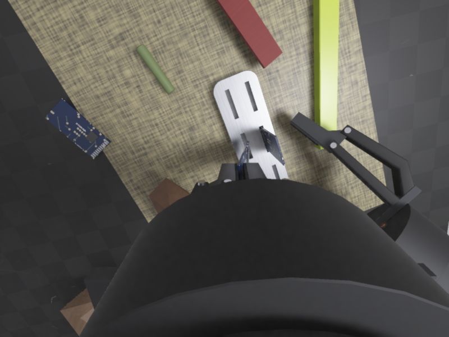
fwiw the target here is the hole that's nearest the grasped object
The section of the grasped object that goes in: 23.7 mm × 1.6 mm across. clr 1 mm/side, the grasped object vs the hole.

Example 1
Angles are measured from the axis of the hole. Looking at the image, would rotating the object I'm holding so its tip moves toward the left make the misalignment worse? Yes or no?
No

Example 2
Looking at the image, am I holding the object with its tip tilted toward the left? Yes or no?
No

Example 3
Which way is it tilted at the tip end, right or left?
right

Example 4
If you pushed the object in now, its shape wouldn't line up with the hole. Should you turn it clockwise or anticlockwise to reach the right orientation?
Turn it anticlockwise.

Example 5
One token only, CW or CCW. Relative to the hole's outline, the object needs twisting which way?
CCW

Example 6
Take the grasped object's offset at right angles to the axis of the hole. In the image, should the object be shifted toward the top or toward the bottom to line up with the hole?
Toward the top

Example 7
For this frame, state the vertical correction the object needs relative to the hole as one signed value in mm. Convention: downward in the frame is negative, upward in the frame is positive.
+4 mm

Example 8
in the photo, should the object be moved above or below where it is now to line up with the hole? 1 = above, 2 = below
1

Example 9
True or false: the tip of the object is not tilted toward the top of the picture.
False

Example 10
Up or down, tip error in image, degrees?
Up 7°

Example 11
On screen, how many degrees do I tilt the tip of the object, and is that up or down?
7°, down
